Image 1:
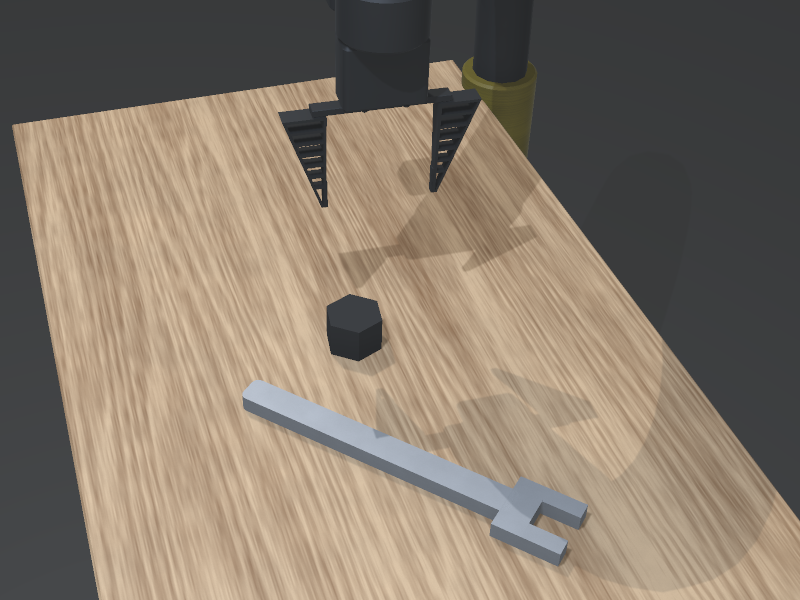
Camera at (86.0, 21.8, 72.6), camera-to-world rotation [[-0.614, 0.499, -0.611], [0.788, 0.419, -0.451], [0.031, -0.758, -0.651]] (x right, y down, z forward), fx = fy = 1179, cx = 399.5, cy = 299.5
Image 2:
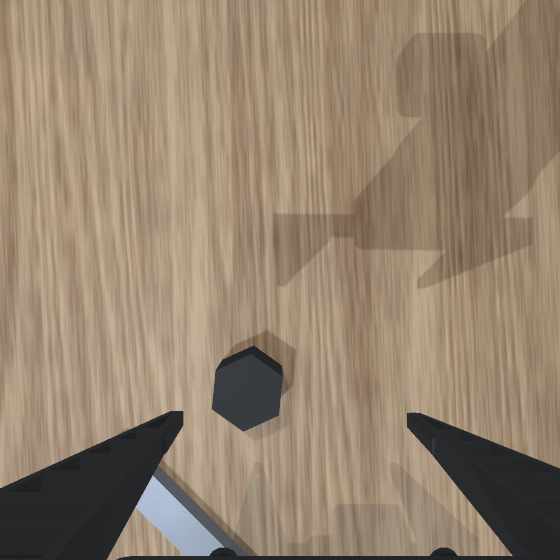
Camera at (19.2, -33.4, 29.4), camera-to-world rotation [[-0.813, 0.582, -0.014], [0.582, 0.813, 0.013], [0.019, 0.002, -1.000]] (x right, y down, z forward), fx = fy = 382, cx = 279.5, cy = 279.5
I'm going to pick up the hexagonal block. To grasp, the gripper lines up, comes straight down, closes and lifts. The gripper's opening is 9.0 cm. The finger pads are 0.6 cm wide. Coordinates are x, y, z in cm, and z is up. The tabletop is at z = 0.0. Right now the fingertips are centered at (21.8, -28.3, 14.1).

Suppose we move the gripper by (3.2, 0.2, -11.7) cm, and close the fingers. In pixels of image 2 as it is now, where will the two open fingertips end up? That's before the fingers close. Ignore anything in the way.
(186, 387) and (313, 388)

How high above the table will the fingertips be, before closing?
2.4 cm

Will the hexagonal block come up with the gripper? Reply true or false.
true

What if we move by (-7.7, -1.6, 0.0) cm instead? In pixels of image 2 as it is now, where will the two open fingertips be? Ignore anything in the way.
(316, 275) and (536, 278)

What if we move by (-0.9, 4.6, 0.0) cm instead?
(267, 497) and (488, 498)
